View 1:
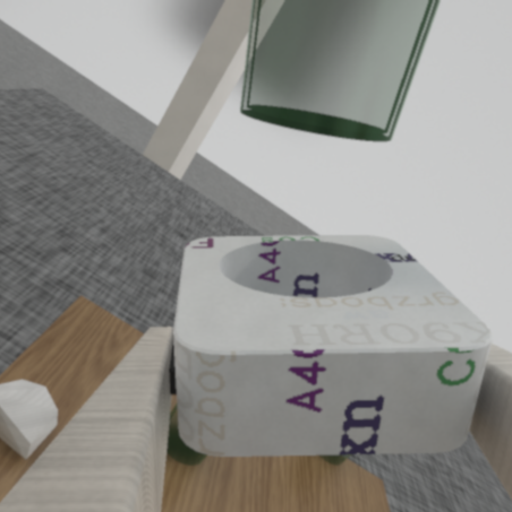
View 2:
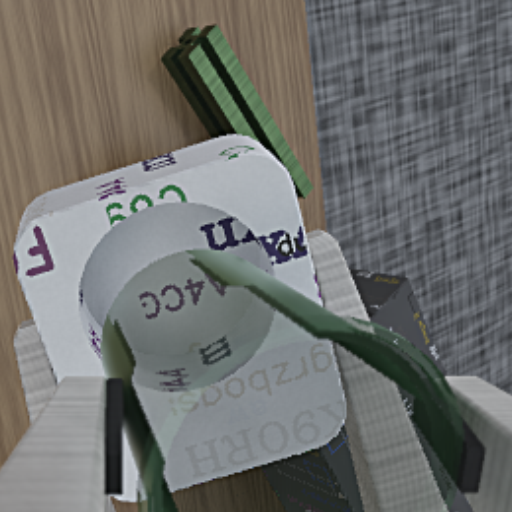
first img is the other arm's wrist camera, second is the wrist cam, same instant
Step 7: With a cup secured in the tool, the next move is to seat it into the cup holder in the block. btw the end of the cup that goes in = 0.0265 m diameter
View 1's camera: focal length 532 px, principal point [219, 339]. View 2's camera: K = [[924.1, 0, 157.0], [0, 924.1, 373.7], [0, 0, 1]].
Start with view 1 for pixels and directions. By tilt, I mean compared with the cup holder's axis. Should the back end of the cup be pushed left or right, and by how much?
Left, 9.4°
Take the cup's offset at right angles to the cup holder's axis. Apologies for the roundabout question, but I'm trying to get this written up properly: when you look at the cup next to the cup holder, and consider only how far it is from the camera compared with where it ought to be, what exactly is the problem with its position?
It's too far from the camera
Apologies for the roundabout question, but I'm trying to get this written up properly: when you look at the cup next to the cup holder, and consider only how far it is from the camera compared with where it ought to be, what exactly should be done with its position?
Move it closer to the camera
